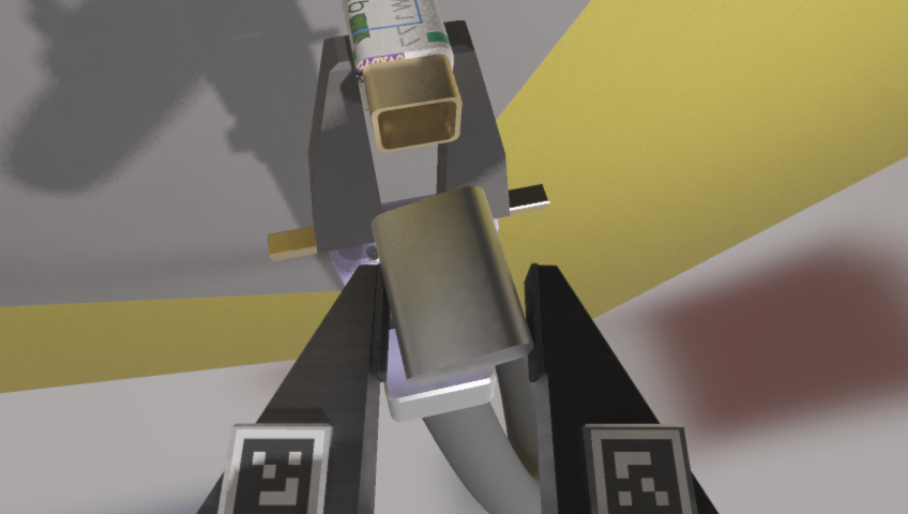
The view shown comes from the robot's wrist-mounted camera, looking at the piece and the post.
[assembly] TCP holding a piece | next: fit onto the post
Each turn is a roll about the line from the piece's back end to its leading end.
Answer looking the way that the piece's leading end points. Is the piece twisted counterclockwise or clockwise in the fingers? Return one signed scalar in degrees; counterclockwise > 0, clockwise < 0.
+9
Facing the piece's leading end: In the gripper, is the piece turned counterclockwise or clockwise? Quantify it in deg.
9 degrees clockwise
